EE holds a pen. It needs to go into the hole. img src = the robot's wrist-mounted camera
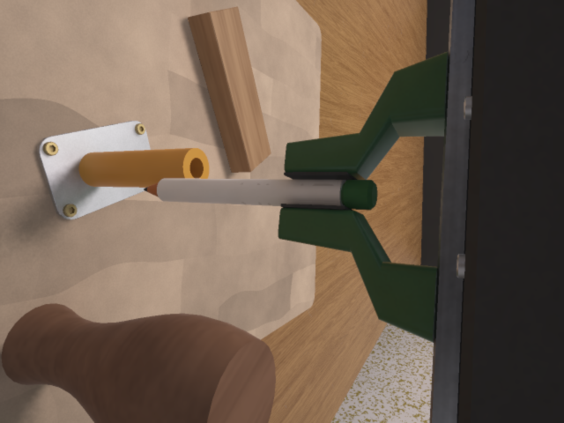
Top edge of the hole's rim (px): (196, 157)
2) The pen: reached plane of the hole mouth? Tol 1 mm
No
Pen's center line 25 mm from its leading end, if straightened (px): (197, 190)
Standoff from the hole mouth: 3.9 mm
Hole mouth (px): (196, 168)
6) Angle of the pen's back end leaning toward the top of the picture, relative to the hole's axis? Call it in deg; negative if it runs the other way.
0
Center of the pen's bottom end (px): (144, 189)
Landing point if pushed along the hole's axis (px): (136, 189)
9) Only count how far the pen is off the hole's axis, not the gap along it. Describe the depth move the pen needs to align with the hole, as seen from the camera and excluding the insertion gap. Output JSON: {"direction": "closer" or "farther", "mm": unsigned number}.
{"direction": "farther", "mm": 34.9}
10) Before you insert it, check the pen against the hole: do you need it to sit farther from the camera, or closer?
Farther
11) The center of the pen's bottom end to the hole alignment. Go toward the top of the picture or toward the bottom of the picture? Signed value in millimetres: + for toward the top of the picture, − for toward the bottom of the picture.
8.7
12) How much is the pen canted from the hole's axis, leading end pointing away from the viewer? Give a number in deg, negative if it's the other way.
0
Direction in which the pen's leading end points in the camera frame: [-0.89, -0.04, 0.45]
